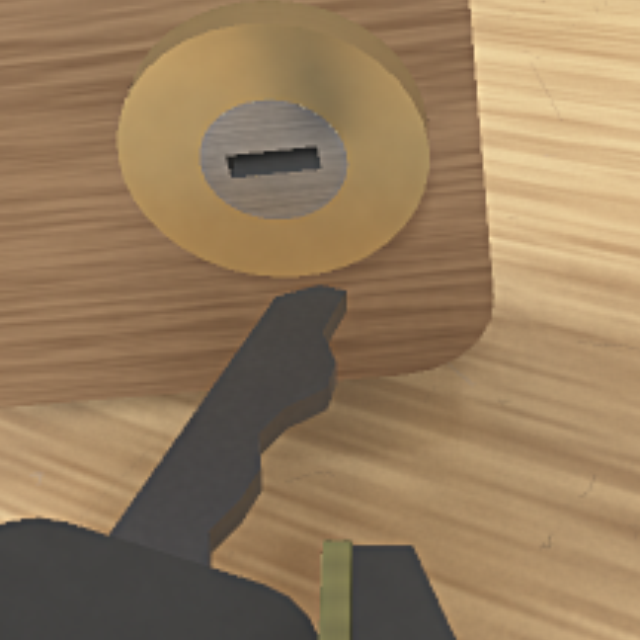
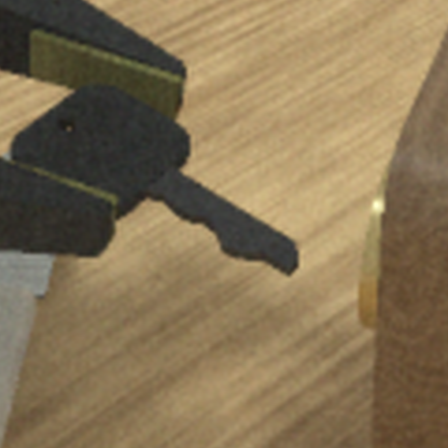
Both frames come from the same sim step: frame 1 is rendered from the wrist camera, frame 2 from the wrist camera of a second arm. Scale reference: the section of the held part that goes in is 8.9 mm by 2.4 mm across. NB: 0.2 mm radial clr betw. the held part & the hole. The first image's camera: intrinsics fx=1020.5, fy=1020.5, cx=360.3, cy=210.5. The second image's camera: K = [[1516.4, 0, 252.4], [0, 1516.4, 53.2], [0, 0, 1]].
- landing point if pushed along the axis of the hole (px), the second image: [373, 285]
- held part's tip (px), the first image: [333, 297]
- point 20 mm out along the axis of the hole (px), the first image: [253, 300]

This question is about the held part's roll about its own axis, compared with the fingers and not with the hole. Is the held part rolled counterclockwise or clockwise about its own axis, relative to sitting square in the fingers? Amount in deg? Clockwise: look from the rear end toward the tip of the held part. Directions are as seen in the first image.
0°
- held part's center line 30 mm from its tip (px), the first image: [176, 548]

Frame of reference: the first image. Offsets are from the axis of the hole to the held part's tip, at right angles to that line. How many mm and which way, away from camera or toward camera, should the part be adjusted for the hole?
4.3 mm toward the camera.

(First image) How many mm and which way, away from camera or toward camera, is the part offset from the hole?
4.3 mm away from the camera.
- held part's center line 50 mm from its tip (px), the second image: [82, 139]
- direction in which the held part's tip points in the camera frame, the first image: [0.34, -0.52, 0.79]
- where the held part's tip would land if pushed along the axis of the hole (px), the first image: [338, 202]

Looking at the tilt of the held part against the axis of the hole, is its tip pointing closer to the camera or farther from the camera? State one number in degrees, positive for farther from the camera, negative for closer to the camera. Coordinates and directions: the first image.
3

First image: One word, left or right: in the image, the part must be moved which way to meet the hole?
left
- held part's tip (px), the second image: [294, 268]
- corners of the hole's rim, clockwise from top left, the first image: [225, 155], [317, 145], [321, 168], [231, 178]

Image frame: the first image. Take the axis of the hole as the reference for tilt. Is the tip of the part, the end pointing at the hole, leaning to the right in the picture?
Yes
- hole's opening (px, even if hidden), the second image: [382, 239]
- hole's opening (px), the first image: [273, 162]
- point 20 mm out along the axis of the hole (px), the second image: [273, 216]

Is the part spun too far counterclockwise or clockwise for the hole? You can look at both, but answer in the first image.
Clockwise

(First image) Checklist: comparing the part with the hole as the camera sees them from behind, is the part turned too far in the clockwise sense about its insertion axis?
Yes
